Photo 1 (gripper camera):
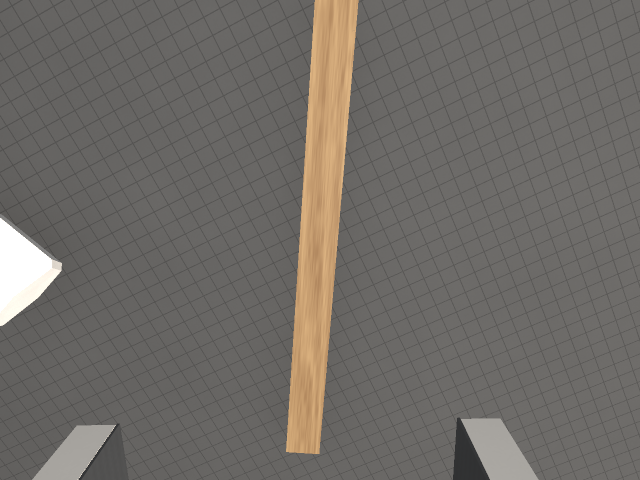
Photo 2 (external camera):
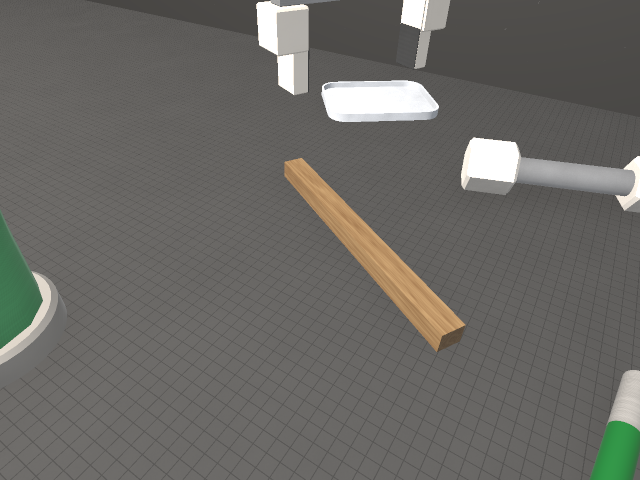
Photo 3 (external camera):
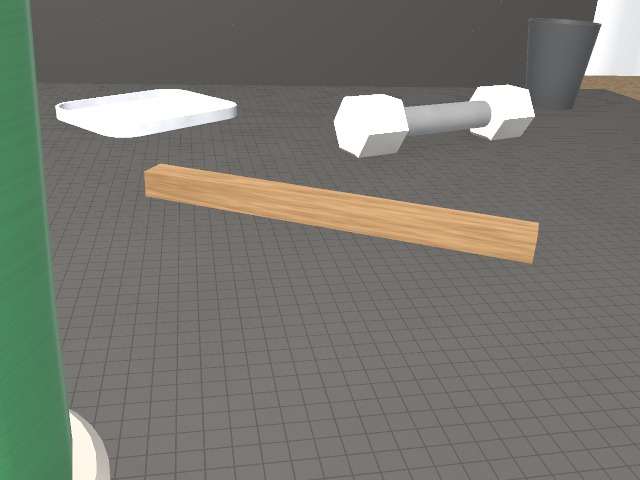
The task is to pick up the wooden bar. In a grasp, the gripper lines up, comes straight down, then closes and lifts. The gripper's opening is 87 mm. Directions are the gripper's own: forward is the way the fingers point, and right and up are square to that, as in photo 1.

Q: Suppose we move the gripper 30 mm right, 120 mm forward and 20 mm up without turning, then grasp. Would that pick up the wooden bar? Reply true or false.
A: true

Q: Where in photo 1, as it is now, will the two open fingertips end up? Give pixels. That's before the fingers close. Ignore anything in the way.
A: [279, 253] and [445, 250]

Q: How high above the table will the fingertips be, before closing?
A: 7 mm

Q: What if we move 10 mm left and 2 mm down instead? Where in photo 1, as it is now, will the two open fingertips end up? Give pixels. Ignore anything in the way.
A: [87, 460] and [415, 455]

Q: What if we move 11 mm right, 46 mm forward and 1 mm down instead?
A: [209, 366] and [446, 362]

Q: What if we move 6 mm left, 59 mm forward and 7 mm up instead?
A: [174, 328] and [396, 324]
